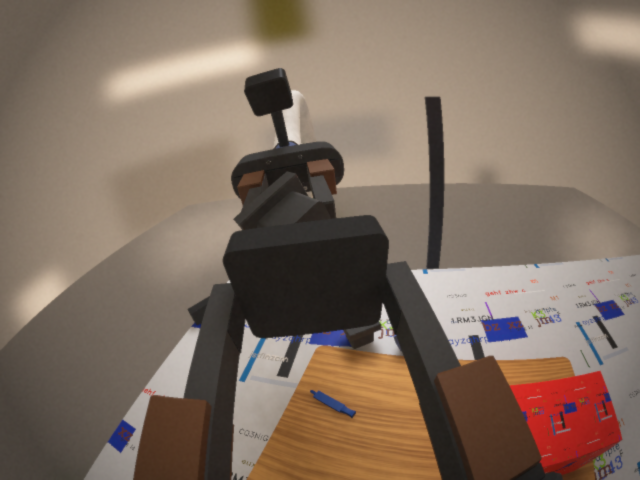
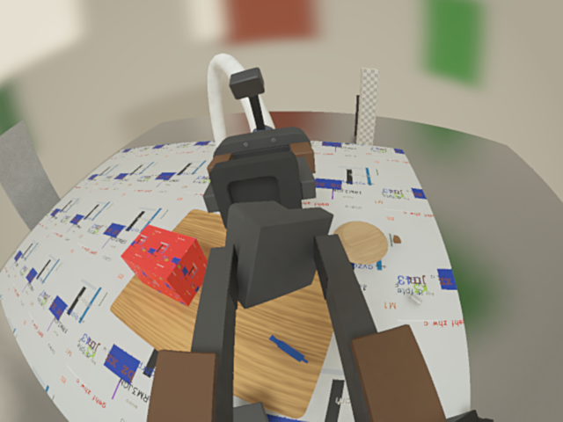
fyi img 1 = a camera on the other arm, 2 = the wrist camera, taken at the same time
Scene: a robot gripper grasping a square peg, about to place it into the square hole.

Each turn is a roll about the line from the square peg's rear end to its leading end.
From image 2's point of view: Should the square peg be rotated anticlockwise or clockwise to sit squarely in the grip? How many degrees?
20° anticlockwise
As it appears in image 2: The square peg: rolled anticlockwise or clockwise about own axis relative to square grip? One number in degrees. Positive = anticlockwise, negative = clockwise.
-20
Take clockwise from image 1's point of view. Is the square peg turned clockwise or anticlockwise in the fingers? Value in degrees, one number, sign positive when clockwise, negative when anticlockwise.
-20
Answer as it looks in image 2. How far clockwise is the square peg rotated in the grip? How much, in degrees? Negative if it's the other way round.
20
